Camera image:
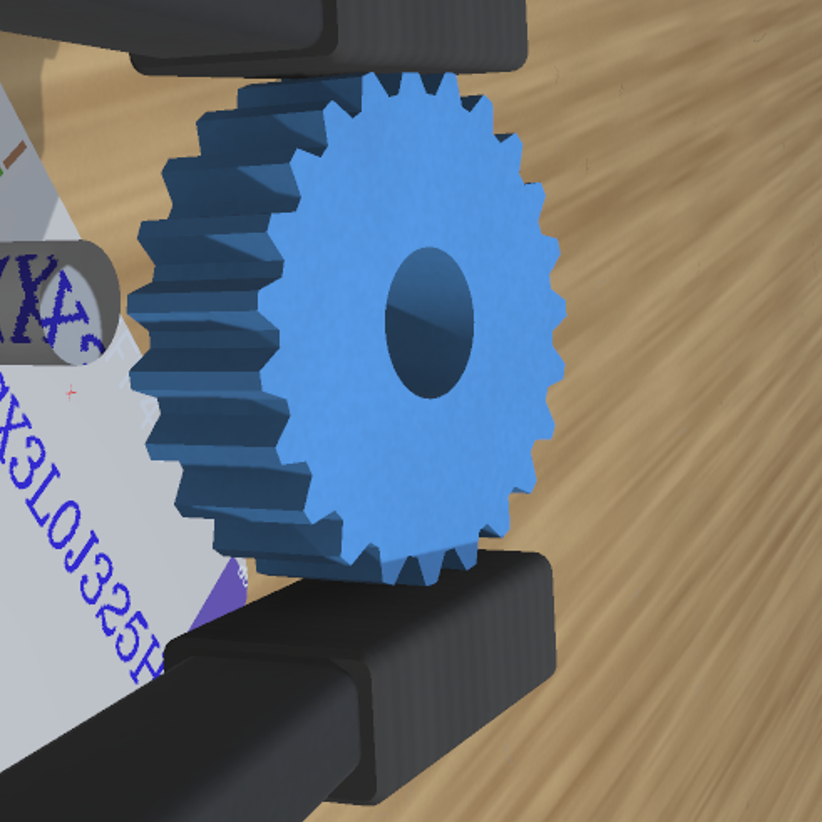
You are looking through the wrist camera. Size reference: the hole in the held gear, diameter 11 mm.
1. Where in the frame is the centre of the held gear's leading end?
(308, 324)
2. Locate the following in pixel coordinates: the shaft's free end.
(81, 302)
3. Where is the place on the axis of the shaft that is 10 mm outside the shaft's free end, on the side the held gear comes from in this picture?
(189, 301)
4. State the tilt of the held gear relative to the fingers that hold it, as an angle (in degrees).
81.9
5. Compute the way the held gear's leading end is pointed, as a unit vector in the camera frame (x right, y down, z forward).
[-0.87, 0.04, 0.50]
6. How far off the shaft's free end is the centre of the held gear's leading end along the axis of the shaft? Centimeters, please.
1.9 cm
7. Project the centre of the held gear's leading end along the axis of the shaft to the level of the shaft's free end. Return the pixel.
(104, 325)
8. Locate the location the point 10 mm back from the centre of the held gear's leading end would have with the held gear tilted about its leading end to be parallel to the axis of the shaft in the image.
(426, 324)
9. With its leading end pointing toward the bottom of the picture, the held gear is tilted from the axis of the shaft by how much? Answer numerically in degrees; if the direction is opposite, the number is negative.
0.6
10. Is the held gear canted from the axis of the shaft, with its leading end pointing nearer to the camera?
no
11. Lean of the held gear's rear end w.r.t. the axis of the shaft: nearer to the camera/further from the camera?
nearer
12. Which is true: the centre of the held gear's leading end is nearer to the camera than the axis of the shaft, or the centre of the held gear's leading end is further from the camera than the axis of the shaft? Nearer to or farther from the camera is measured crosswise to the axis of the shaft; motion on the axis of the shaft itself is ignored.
further
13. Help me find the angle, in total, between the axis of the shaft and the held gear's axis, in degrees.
8.3
